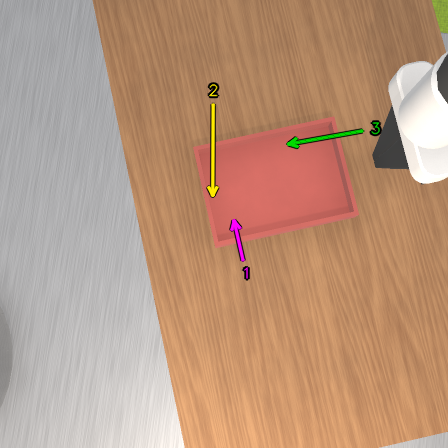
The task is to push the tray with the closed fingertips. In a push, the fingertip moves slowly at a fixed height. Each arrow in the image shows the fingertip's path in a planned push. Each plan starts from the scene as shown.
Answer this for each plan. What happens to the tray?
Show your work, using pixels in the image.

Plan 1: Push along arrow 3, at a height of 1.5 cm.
Center of mass: (274, 183)
Path: (361, 131) to (288, 144)
Looking along the push, its line passes 3.4 cm right of the center of mass.
Pushing on the right turns it counterclockwise.
Answer: It slides, and turns counterclockwise by about 15° (seen from above).

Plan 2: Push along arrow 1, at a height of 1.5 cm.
Center of mass: (274, 183)
Path: (242, 259) to (234, 221)
Looking along the push, its line passes 4.7 cm left of the center of mass.
Pushing on the left turns it clockwise.
Answer: It slides, and turns clockwise by about 15° (seen from above).
